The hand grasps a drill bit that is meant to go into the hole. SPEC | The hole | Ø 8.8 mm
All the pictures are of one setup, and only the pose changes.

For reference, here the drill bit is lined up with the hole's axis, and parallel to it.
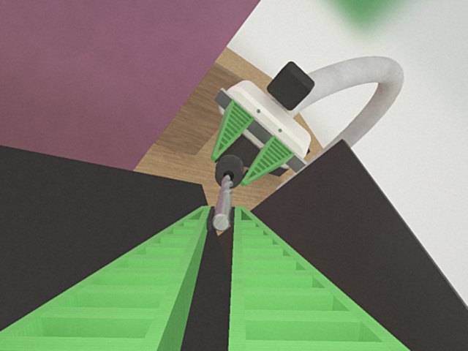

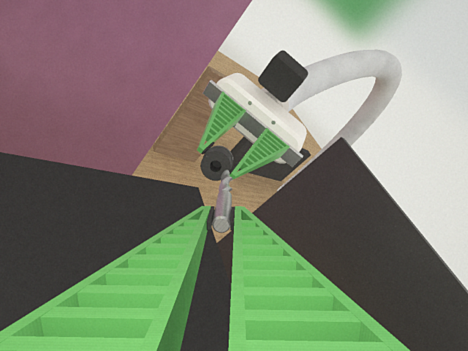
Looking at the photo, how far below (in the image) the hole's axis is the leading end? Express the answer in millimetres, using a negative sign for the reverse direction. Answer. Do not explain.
6.5
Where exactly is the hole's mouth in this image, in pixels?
x=215, y=166

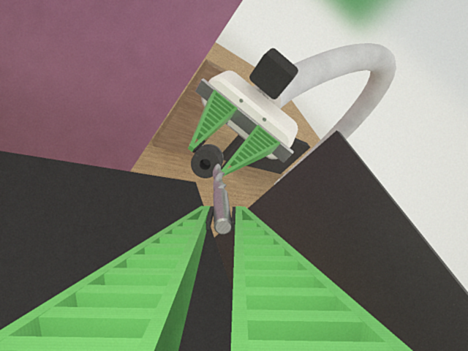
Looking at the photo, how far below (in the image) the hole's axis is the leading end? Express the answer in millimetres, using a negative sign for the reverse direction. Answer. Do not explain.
1.6
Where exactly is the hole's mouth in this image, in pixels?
x=205, y=164

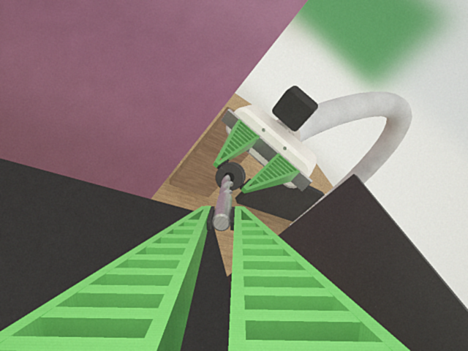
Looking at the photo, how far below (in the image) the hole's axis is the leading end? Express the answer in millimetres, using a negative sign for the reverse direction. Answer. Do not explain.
1.1
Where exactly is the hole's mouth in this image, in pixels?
x=228, y=177

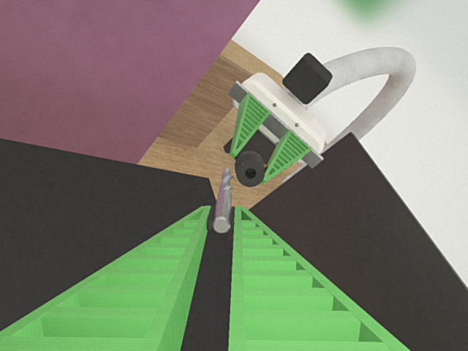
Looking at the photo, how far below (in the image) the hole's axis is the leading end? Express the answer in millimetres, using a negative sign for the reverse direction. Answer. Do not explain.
-2.9
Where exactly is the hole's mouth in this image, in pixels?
x=250, y=173

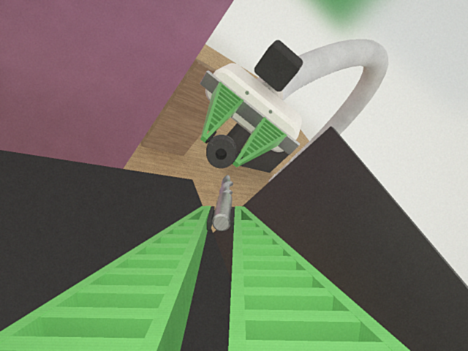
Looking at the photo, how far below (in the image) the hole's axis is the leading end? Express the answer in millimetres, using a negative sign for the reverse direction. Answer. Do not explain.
18.8
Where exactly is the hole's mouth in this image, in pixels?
x=221, y=154

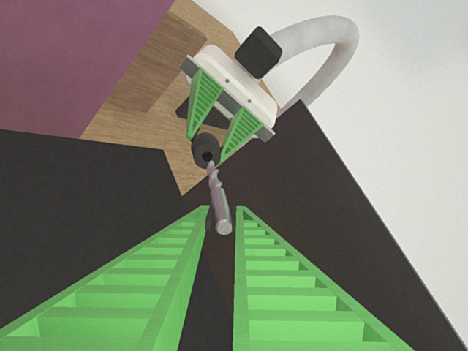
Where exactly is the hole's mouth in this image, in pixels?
x=207, y=156
